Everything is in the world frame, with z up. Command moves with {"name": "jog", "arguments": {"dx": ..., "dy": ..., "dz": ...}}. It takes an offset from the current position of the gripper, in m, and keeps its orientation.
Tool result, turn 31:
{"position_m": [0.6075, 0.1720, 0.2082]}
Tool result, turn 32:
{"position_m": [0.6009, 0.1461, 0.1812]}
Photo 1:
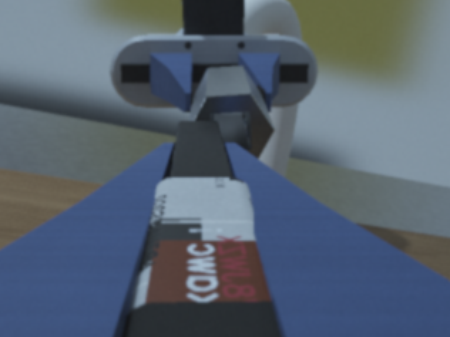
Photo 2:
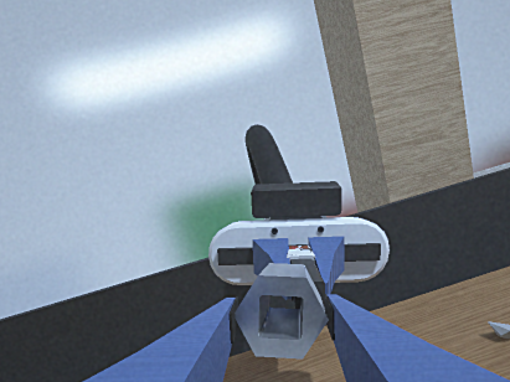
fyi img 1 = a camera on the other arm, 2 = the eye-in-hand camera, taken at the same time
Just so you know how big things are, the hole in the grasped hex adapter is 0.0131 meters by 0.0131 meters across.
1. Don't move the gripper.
{"name": "jog", "arguments": {"dx": 0.0000, "dy": 0.0000, "dz": 0.0000}}
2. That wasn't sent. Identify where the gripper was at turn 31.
[0.6075, 0.1720, 0.2082]
